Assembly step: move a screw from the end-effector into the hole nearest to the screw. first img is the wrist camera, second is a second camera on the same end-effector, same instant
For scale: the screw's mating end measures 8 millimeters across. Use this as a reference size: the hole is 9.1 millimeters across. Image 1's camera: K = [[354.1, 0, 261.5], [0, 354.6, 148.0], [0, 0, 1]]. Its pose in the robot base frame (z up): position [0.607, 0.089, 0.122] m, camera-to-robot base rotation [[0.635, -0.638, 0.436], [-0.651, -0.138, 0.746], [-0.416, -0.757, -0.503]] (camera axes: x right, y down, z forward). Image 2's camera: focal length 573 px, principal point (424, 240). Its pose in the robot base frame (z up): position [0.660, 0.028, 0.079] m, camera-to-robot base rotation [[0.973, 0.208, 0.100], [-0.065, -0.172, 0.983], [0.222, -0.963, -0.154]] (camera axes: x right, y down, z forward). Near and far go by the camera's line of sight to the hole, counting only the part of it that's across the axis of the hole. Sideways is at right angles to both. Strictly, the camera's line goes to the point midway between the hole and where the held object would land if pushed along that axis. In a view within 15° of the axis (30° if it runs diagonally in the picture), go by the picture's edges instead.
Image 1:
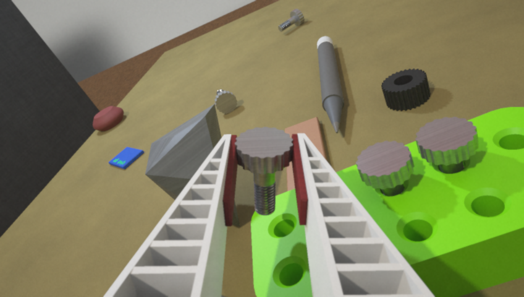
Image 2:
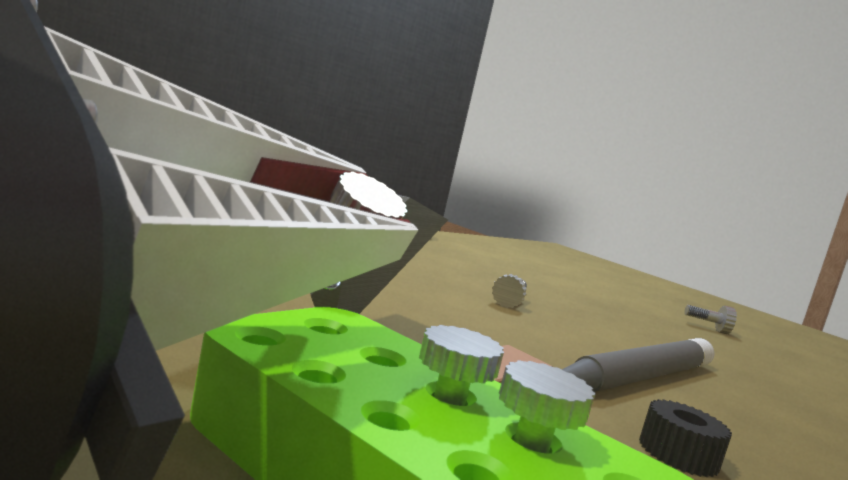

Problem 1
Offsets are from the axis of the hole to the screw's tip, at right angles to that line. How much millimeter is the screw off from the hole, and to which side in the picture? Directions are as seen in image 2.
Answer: 3 mm to the left
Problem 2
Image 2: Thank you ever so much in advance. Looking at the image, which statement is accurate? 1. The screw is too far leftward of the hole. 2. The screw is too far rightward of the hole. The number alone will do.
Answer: 1
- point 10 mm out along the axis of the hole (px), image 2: (332, 292)
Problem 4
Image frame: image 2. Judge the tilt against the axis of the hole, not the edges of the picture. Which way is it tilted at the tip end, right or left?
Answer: left
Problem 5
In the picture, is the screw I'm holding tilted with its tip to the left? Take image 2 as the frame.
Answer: Yes
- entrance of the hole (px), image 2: (326, 325)
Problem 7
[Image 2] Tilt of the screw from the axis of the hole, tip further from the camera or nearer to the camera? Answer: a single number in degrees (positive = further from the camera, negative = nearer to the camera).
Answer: 18
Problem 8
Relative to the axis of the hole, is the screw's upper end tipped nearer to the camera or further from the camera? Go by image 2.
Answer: nearer
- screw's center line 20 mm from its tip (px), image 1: (264, 165)
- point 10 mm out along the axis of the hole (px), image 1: (272, 208)
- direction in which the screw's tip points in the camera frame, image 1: [0.02, 0.83, 0.55]
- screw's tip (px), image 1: (265, 208)
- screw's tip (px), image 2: (324, 280)
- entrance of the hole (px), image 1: (282, 225)
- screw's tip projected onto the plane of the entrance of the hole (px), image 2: (315, 324)
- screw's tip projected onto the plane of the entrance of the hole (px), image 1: (278, 231)
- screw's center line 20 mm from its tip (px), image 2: (356, 224)
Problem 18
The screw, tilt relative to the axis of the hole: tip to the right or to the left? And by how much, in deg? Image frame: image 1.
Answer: 22 degrees left
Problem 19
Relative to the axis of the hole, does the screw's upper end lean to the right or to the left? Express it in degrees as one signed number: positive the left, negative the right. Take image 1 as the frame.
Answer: -22
